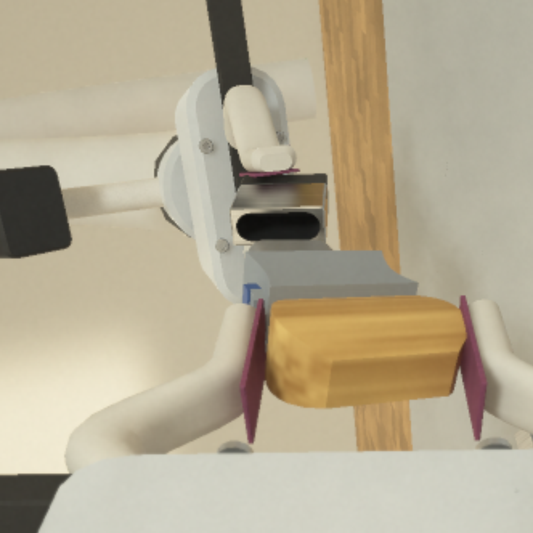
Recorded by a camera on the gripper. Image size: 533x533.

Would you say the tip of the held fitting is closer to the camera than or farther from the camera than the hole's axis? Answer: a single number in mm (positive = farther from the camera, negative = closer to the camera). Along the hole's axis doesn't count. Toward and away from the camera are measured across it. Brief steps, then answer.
Tip at [288, 253], hole at [278, 226]
Gap along the axis ≈ 12.3 mm
Pushed straight in, it lands at [292, 234]
Its miss has a component of 4.7 px farther from the camera
Scale that way ≈ 3.55 px/mm
Offset = 4.7 / 3.55 = 1.3 mm
Answer: 1.3
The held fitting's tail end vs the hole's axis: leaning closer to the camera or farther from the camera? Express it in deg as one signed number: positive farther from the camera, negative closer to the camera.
-7
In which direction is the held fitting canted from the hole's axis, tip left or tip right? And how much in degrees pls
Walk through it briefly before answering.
Tip at [288, 253]
50 mm back along its center line: [368, 348]
If it were straight, that would be at [268, 364]
The difference has a component of 94.4 px right
At about 5.32 px/mm, that's 94.4 / 5.32 = 17.7 mm
Its tail end leans asin(17.7 / 50) = 21° that way, so its tip points left
Answer: 21 deg left
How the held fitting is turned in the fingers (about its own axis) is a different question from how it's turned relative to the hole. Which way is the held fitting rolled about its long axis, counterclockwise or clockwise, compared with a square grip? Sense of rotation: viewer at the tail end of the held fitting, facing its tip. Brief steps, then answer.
Across its tip, its midline runs from [248, 254] to [326, 253]
Square in the fingers, that would run from [248, 260] to [327, 247]
So it's rolled about 10° clockwise
Answer: Clockwise
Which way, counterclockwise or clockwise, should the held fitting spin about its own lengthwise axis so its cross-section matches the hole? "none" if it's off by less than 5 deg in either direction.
Counterclockwise
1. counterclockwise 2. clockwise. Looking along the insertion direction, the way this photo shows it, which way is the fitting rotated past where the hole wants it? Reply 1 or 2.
2
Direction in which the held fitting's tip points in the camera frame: [-0.38, -0.46, 0.80]
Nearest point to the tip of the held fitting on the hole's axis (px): [273, 245]
